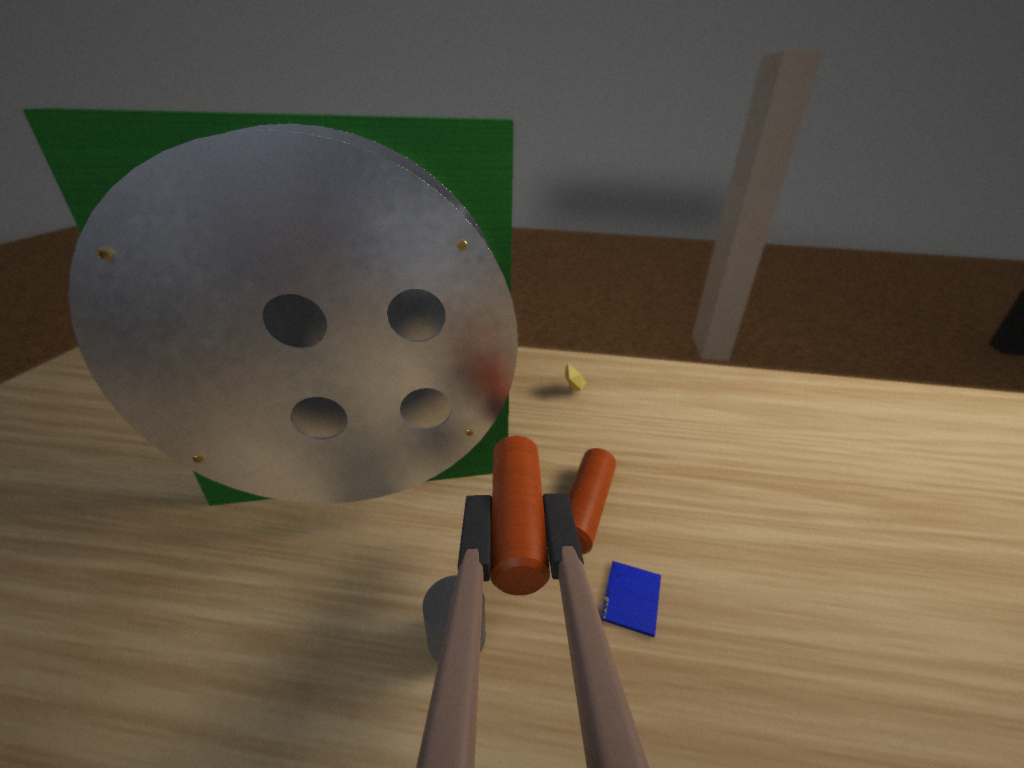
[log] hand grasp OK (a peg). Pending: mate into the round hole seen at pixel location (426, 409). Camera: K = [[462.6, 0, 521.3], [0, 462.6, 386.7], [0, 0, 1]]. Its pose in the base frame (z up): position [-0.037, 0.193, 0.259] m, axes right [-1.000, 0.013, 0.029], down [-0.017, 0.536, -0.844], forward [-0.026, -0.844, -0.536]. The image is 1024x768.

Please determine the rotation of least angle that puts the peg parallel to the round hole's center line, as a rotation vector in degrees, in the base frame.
[1, 0, 9]
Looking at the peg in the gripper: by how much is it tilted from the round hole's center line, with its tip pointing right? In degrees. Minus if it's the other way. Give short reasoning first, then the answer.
Tip at (515, 450)
50 mm back along its center line: (518, 539)
If it were straight, that would be at (539, 536)
The difference has a component of 21.2 px left
At about 2.67 px/mm, that's 21.2 / 2.67 = 7.9 mm
Its back end leans asin(7.9 / 50) = 9° that way, so its tip points right
Final answer: +9
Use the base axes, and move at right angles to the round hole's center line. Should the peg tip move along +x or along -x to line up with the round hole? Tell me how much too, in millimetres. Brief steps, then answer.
Move right ≈ -37.3 mm, along [-0.98, -0.18, 0.10]
Move to the far side ≈ -20.1 mm, along [-0.10, -0.02, -0.99]
x: -37.3 × -0.98 + -20.1 × -0.1 = 38.6 mm
Final answer: 38.6 mm +x
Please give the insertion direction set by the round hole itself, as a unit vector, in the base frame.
[0.18, -0.98, 0.00]
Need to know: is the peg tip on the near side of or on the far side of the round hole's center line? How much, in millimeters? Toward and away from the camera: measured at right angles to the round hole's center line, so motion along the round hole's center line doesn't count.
20.1 mm to the far side
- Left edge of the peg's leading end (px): (497, 451)
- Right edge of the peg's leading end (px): (533, 448)
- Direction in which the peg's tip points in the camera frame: [-0.03, -0.55, 0.83]
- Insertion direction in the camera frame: [-0.19, -0.53, 0.83]
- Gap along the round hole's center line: 15.7 mm
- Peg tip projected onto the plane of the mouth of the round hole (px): (509, 429)
